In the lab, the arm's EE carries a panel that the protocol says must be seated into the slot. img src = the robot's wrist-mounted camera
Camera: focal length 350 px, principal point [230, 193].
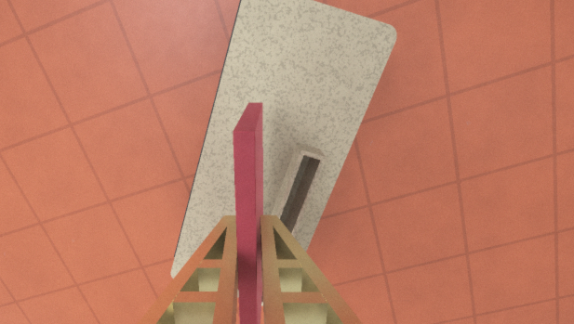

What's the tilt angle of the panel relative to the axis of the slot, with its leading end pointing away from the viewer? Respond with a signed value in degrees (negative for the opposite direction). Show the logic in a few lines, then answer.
Leading end at [256, 197]
30 mm back along its center line: [251, 235]
If it were straight, that would be at [258, 234]
The difference has a component of 0.1 px away from the viewer
At about 2.97 px/mm, that's 0.1 / 2.97 = 0.0 mm
Its rear end leans asin(0.0 / 30) = 0° that way
Answer: 0
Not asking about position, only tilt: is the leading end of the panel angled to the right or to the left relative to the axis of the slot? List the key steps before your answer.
Leading end at [256, 197]
30 mm back along its center line: [251, 235]
If it were straight, that would be at [258, 234]
The difference has a component of 6.7 px to the left
At about 3.35 px/mm, that's 6.7 / 3.35 = 2.0 mm
Its rear end leans asin(2.0 / 30) = 4° that way, so its leading end points to the right
Answer: Right
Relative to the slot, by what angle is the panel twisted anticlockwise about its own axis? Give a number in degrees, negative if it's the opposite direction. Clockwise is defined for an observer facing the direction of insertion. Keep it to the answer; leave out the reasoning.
18
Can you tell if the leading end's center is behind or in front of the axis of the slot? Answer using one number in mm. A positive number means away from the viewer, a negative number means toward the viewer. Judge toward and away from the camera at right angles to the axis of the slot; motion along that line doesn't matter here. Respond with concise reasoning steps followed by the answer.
Leading end at [256, 197], slot at [282, 235]
Gap along the axis ≈ 10.3 mm
Pushed straight in, it lands at [256, 187]
Its miss has a component of 51.0 px toward the viewer
Scale that way ≈ 2.19 px/mm
Offset = 51.0 / 2.19 = 23.3 mm
Answer: -23.3
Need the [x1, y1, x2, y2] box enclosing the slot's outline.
[249, 155, 320, 303]
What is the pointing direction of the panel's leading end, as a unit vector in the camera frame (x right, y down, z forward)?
[0.12, -0.38, 0.92]
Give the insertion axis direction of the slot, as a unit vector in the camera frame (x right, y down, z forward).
[0.06, -0.37, 0.93]
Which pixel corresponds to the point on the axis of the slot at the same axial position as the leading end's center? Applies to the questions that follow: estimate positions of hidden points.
[284, 248]
